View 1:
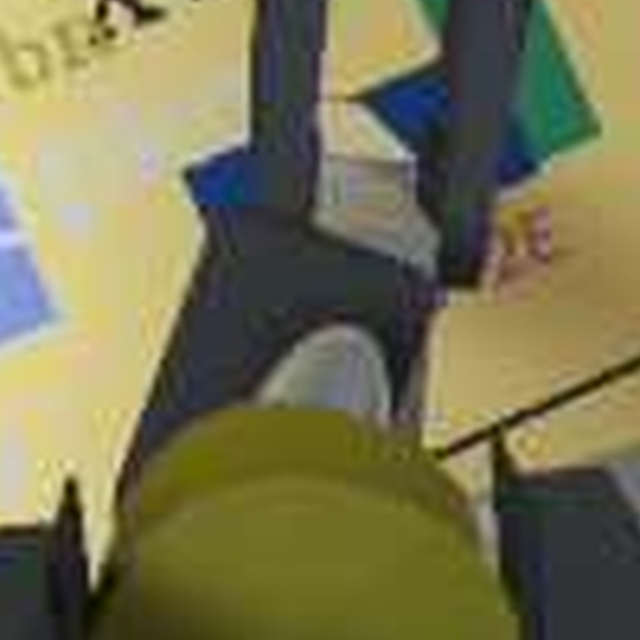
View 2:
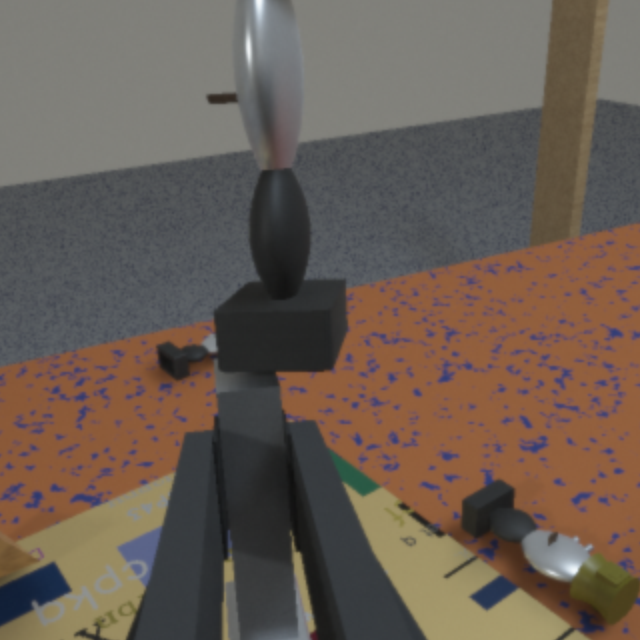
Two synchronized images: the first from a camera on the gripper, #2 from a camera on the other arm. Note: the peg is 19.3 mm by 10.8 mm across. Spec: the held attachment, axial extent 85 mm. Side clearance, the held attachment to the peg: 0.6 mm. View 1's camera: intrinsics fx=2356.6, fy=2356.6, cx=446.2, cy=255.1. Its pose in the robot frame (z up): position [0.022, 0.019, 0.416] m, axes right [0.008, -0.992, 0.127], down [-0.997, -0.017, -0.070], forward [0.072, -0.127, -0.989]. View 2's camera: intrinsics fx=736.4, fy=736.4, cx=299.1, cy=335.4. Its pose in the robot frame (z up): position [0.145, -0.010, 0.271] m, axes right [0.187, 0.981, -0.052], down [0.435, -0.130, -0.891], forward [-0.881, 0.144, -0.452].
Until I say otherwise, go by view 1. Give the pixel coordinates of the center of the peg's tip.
(370,335)
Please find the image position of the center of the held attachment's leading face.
(272,381)
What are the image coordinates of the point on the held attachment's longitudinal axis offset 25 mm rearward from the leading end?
(277,445)
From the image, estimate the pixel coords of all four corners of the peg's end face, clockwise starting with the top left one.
(317,225), (437,232), (422,444), (302,438)
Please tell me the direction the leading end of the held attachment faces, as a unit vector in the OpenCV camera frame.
[-0.09, -0.14, 0.99]
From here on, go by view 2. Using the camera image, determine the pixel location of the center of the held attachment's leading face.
(288,349)
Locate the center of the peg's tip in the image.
(244,372)
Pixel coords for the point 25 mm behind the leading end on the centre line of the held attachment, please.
(279,213)
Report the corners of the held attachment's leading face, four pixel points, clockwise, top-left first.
(252,331), (348,329), (333,371), (216,373)
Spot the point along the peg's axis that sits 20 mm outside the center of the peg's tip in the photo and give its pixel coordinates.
(235,261)
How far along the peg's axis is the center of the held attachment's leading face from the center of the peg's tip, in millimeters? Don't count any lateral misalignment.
2.1 mm
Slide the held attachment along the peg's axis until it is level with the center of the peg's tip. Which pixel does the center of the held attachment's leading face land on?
(289,360)
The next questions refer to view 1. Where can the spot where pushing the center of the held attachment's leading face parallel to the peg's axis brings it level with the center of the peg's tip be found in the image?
(271,377)
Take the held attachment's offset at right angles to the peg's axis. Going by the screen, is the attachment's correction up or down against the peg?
The correction is up on the screen.
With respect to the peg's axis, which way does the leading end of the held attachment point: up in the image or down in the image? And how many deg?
1 degree up
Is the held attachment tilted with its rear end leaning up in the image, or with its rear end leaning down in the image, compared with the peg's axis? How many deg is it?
1 degree down
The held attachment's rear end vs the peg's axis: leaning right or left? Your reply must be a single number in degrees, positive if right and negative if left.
0
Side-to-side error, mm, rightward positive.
-8.9 mm
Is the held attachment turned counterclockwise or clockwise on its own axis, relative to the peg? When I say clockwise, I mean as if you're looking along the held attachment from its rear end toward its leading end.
clockwise
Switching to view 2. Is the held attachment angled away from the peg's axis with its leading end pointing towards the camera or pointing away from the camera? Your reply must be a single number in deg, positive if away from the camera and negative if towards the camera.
-1
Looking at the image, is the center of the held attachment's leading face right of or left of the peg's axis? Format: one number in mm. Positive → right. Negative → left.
8.2
